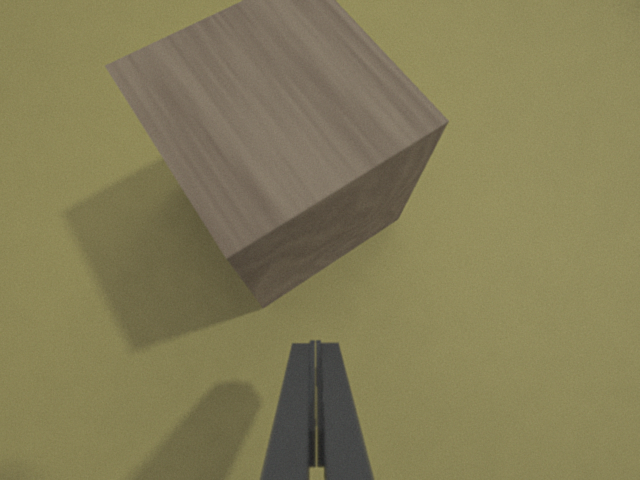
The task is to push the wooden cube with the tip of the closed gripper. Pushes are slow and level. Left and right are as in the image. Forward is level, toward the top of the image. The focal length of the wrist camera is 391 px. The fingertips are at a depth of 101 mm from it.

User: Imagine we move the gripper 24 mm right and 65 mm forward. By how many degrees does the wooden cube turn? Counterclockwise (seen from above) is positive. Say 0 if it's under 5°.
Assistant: 26

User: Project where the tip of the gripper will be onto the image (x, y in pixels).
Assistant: [391, 139]

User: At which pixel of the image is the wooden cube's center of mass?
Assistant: [282, 158]

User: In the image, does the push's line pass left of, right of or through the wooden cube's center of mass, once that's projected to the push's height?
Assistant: Right of it
